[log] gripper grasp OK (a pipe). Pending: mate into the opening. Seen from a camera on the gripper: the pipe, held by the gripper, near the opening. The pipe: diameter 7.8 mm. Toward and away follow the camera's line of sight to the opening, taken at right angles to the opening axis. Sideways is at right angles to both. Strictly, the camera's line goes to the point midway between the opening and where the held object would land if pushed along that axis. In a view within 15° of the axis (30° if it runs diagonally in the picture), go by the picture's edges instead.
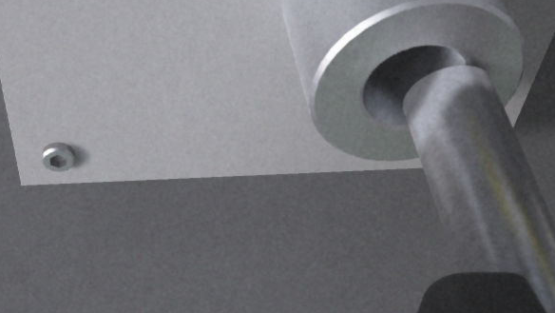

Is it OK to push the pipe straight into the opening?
No. Tilt the pipe's rear end 3° to the right and 6° toward the viewer, pivoting on its tip. Shift the pipe 2 mm to the left and 2 mm toward the viewer. Then slide it straight in.
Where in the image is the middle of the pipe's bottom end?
(447, 96)
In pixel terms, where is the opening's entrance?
(416, 89)
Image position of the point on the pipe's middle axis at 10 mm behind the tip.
(481, 184)
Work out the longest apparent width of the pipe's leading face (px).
93
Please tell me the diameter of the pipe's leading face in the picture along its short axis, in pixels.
53
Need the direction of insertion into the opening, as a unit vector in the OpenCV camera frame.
[-0.01, -0.73, 0.68]
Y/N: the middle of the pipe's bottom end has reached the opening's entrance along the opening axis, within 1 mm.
yes
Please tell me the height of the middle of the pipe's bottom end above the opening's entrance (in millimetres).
1
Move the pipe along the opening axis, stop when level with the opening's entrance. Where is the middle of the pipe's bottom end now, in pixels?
(445, 92)
